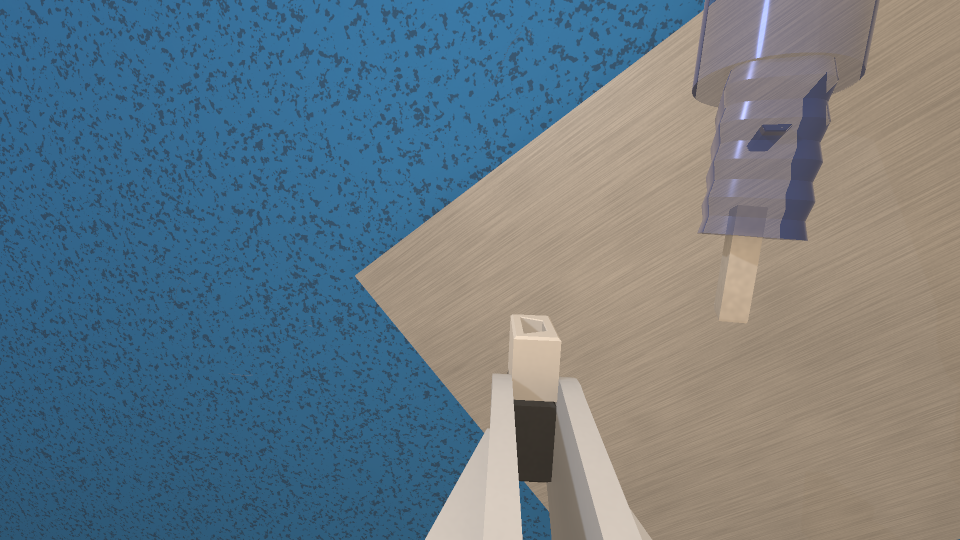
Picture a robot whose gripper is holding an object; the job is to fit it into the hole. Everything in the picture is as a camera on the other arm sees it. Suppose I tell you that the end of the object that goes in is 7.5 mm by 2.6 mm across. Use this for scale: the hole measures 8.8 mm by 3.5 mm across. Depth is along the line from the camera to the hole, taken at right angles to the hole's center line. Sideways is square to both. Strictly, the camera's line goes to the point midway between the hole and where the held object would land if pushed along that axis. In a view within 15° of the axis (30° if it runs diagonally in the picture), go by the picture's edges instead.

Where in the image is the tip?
(729, 316)

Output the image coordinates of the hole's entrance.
(533, 324)

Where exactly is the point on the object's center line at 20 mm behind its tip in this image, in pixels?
(761, 128)

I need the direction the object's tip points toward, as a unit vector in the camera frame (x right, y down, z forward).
[-0.08, 0.99, 0.13]

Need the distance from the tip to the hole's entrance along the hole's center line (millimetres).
7.5

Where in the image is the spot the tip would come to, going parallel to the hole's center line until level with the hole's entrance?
(720, 380)

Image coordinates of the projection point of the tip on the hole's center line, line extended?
(536, 279)

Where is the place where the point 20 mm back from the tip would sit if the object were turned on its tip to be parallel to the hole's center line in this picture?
(756, 126)

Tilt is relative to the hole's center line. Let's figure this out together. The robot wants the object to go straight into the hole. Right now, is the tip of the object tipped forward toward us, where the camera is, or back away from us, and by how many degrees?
Forward toward us, 2 degrees.

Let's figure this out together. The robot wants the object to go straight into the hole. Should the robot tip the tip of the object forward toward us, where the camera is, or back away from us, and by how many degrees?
Back away from us, 2 degrees.

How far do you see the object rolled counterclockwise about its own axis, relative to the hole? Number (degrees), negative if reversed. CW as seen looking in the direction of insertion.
-25

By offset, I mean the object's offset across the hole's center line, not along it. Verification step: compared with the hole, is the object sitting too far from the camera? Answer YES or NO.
NO

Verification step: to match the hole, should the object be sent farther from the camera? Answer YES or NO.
YES

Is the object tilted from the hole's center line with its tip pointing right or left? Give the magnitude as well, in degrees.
2 degrees left

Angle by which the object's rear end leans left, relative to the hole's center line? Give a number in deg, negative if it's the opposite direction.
-2

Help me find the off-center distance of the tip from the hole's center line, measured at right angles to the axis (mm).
26.6
